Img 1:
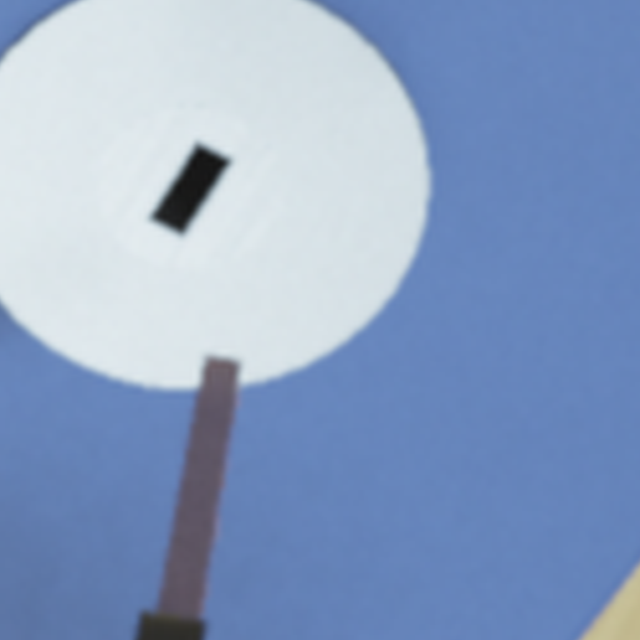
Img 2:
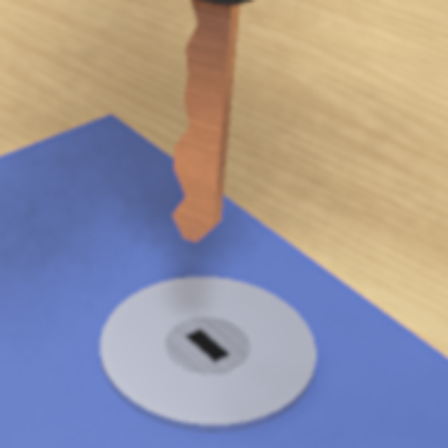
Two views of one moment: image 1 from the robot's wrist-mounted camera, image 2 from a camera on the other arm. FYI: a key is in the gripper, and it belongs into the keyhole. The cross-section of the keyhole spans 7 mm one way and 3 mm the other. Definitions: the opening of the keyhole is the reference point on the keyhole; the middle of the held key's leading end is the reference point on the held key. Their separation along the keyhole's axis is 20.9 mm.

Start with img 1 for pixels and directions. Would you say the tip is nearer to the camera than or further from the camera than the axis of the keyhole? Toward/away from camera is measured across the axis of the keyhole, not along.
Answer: further
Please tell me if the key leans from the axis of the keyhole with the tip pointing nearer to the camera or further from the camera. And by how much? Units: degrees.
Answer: 0°
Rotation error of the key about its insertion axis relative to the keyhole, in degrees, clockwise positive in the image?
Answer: -24
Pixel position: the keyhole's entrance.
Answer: (190, 189)
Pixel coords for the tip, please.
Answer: (221, 375)
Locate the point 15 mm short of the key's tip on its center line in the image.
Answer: (198, 508)
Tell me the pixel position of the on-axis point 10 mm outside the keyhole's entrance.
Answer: (188, 260)
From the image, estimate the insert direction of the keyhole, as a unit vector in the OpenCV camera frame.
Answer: [0.17, -0.47, 0.87]
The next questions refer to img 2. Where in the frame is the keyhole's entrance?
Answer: (207, 345)
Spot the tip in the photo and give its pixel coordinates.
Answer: (193, 235)
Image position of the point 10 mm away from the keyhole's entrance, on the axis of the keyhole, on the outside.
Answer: (210, 292)
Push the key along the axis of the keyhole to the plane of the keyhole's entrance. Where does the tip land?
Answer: (188, 350)
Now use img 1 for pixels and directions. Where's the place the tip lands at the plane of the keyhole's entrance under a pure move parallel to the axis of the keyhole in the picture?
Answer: (222, 216)
